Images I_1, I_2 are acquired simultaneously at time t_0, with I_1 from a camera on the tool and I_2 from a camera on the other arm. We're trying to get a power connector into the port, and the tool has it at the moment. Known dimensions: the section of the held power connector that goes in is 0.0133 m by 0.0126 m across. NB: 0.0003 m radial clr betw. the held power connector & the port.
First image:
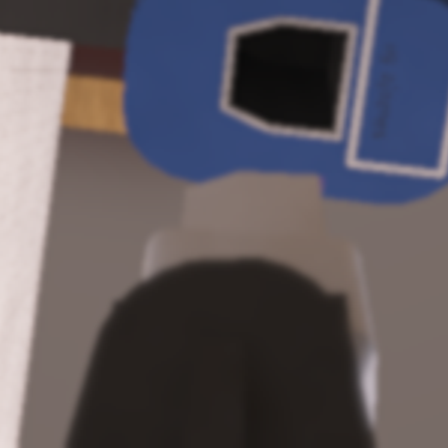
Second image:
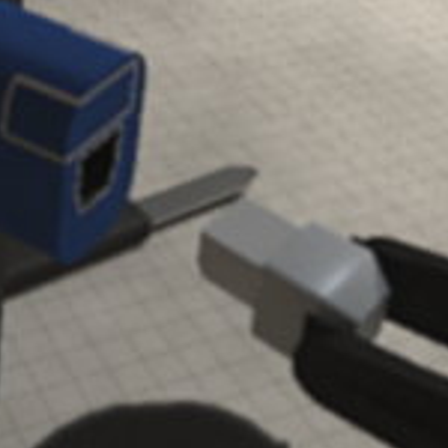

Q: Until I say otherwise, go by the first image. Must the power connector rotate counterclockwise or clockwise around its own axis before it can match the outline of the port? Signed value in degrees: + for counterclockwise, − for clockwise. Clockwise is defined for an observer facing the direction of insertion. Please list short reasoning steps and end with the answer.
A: Across its tip, its midline runs from (184, 233) to (316, 240)
Matched to the port, that would run from (184, 228) to (316, 245)
So it's rolled about 4° counterclockwise
So: -4
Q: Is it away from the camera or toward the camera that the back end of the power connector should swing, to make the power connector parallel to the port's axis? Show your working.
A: Tip at (250, 237)
10 mm back along its center line: (250, 302)
If it were straight, that would be at (249, 318)
The difference has a component of 15.4 px toward the camera
At about 9.64 px/mm, that's 15.4 / 9.64 = 1.6 mm
Its back end leans asin(1.6 / 10) = 9° that way, so its tip points away from the camera
So: Away
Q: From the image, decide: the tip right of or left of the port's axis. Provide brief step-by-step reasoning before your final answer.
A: Tip at (250, 237), port at (286, 76)
Gap along the axis ≈ 26.1 mm
Pushed straight in, it lands at (251, 82)
Its miss has a component of 35.6 px left
Scale that way ≈ 8.47 px/mm
Offset = 35.6 / 8.47 = 4.2 mm
So: Left
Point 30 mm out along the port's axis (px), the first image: (295, 260)
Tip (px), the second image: (218, 238)
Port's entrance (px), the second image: (98, 170)
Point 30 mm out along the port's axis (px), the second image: (237, 232)
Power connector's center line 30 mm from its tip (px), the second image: (359, 323)
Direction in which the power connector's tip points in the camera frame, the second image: [-0.75, -0.36, 0.55]
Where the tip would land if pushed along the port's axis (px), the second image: (99, 184)
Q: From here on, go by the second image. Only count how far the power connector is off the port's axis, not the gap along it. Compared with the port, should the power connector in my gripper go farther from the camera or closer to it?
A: It should go closer to the camera.
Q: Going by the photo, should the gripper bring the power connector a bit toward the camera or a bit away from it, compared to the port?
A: A bit toward the camera, 3.6 mm.
